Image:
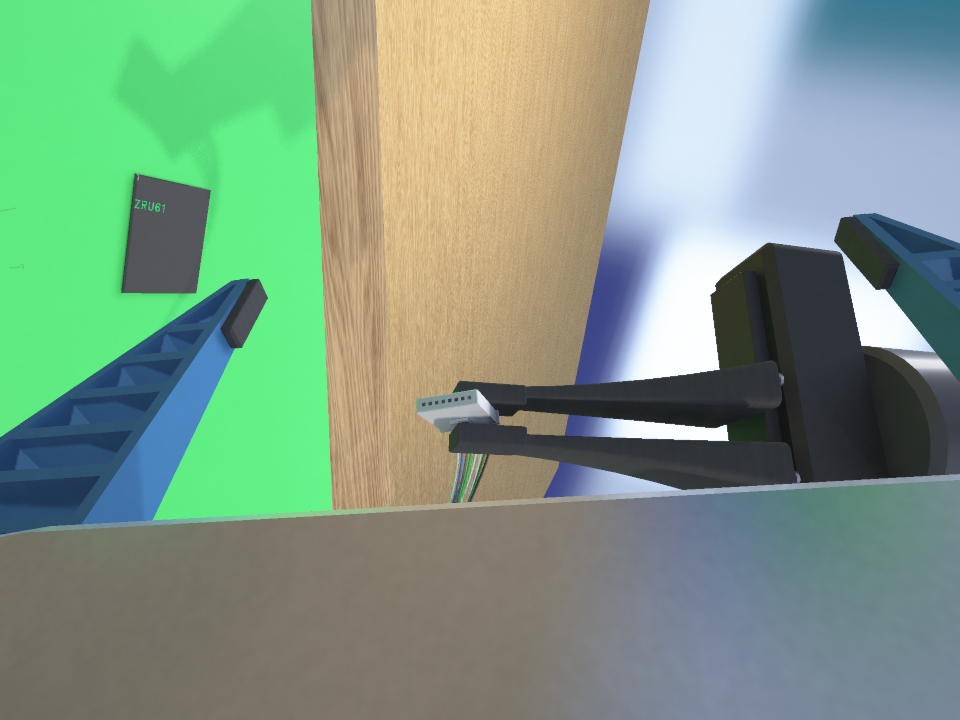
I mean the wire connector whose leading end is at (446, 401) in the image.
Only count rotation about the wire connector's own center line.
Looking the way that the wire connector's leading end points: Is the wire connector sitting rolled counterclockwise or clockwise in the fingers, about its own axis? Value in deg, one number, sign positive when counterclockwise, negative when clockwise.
-6
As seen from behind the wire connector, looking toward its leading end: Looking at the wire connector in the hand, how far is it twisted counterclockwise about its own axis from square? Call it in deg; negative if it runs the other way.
-6
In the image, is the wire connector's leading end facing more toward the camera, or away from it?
toward
